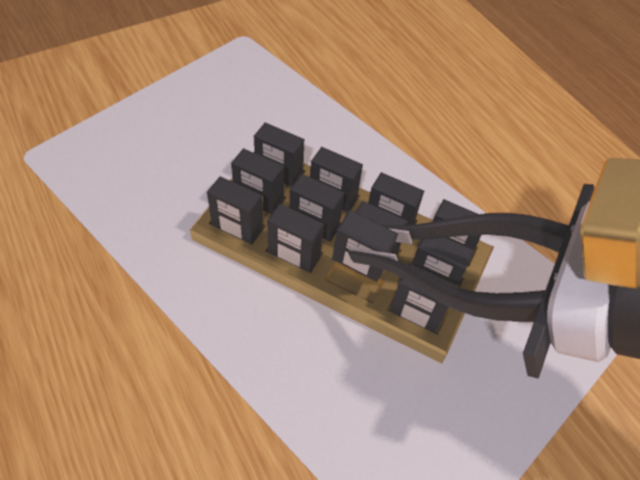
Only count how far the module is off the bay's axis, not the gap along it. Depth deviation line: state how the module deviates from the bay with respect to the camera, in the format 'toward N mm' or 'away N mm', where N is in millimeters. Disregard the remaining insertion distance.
away 3.9 mm
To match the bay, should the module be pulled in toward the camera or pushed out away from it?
Pulled in
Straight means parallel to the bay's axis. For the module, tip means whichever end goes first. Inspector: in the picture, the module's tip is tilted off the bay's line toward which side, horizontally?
Left
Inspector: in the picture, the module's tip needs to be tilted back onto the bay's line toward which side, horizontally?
Right
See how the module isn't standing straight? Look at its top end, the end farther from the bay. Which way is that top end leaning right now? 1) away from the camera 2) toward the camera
2
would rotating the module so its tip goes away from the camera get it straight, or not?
no
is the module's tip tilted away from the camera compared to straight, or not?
yes
